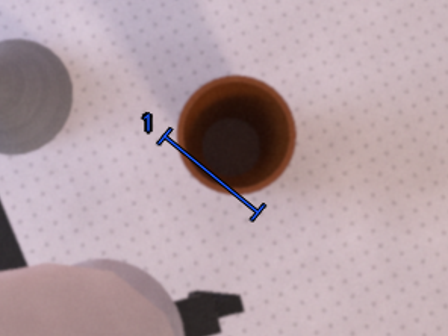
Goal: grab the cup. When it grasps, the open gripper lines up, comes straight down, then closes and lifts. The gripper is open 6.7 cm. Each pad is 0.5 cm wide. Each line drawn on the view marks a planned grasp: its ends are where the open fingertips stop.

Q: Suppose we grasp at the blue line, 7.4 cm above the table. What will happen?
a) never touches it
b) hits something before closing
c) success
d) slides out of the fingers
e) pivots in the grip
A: d
